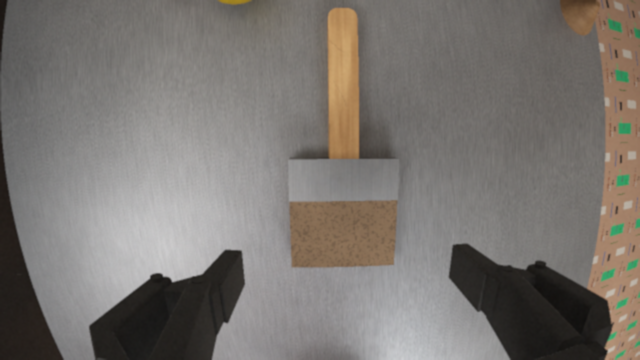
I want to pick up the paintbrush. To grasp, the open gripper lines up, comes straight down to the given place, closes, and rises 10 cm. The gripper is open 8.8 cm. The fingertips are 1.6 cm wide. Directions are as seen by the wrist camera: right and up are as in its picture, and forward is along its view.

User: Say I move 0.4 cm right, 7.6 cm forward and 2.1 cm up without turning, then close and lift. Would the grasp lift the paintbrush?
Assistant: Yes.

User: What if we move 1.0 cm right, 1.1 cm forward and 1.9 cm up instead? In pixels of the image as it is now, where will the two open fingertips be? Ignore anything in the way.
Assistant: (270, 220) and (462, 215)

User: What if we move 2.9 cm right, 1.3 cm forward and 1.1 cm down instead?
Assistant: (314, 284) and (490, 272)

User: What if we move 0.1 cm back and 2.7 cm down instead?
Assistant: (246, 326) and (445, 318)

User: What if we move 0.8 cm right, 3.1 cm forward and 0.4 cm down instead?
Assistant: (273, 259) and (441, 254)

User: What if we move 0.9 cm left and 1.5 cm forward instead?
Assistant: (231, 258) and (420, 255)

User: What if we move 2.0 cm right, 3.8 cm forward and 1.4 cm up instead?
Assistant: (298, 222) and (458, 217)
